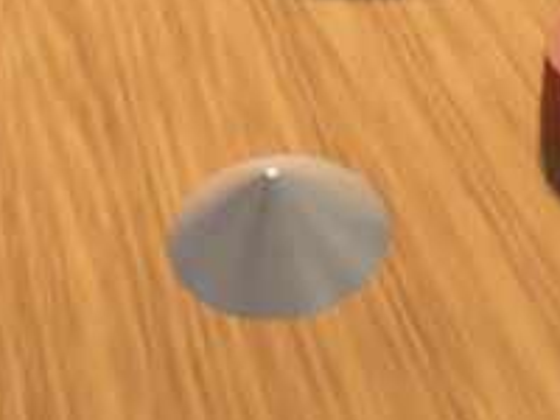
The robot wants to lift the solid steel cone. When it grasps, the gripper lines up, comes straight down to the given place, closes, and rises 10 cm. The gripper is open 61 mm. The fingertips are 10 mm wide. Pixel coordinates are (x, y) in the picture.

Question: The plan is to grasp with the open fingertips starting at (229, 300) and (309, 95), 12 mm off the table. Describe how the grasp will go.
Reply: It slips out of the fingers as they lift.
